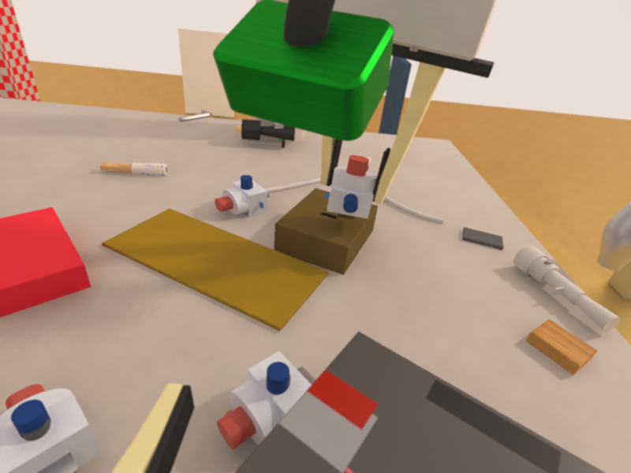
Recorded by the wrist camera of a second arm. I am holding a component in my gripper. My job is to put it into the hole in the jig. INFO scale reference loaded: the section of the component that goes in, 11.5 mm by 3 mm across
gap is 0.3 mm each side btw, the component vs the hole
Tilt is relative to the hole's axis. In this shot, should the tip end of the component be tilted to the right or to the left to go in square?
It should be tilted to the right.
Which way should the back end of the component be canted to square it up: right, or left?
It should be canted left.
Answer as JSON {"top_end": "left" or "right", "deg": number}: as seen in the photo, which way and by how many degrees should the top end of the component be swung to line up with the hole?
{"top_end": "left", "deg": 3.7}
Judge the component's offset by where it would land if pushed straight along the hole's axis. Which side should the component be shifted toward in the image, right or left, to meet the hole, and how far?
Left, 11.8 mm
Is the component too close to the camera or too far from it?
Too close
